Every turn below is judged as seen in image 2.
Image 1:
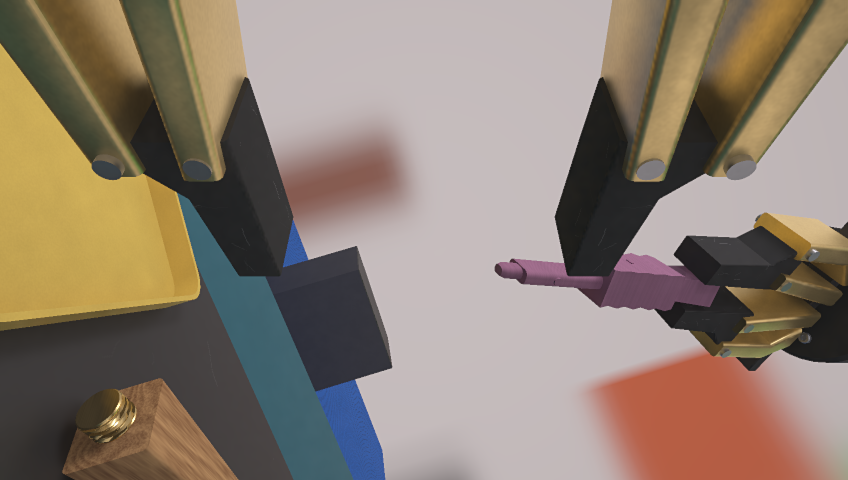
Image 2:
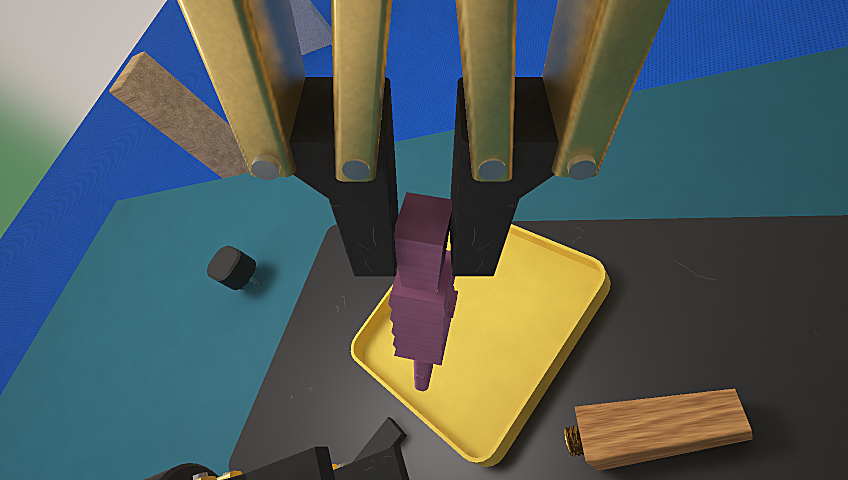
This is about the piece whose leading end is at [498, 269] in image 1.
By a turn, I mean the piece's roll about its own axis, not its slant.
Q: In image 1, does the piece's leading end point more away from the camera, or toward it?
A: Toward
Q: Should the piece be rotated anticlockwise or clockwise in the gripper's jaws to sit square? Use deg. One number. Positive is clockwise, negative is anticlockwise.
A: -12
